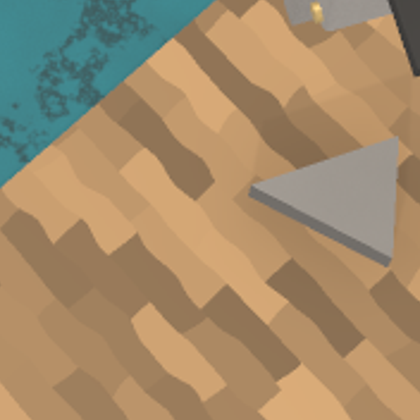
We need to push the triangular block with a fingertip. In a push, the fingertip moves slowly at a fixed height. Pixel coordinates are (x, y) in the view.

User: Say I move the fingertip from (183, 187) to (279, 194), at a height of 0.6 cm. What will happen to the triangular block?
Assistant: It slides along with almost no turn.
